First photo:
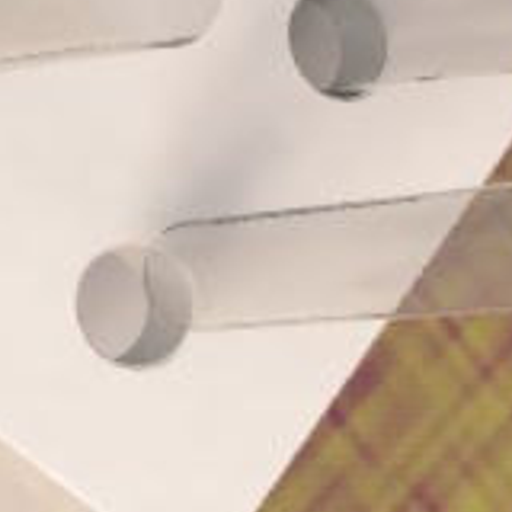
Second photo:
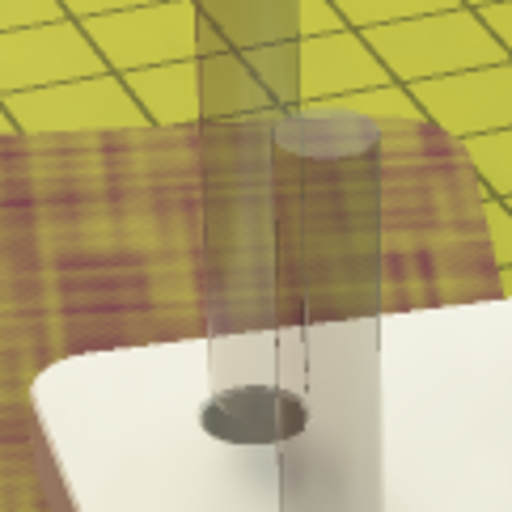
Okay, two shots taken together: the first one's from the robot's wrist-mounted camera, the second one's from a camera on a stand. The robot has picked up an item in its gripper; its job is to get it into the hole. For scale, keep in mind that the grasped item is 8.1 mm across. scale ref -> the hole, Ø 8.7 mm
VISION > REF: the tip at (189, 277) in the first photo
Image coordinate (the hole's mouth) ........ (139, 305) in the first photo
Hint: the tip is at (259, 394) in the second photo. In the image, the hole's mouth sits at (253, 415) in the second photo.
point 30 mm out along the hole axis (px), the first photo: (387, 303)
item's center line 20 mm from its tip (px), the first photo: (371, 260)
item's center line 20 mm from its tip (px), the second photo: (252, 188)
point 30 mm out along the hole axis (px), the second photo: (247, 88)
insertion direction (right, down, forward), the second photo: [-0.01, 0.84, 0.54]
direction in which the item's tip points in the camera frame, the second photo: [0.00, 0.79, 0.62]
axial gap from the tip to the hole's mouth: 3.5 mm
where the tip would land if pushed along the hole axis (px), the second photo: (259, 431)
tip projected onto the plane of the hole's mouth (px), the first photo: (162, 278)
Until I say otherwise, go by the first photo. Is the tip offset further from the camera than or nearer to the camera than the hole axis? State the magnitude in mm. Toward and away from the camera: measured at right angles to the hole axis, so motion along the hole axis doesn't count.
1.9 mm further
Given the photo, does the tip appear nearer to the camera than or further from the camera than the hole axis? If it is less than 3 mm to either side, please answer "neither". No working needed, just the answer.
neither
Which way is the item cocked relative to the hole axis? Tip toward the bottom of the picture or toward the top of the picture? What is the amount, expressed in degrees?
3 degrees down
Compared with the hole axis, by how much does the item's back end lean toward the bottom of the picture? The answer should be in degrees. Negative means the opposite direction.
-3
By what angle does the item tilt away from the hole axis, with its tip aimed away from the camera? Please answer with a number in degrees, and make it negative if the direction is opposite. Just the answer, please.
-4
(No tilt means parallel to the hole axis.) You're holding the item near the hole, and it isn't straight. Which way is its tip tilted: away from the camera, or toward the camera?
toward
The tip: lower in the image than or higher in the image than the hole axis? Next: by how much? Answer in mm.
1.9 mm higher
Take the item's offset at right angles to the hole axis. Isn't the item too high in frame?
Yes
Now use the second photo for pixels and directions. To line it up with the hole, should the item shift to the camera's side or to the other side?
the other side
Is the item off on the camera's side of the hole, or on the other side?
the camera's side
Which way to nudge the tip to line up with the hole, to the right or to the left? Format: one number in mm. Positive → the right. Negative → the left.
-0.4
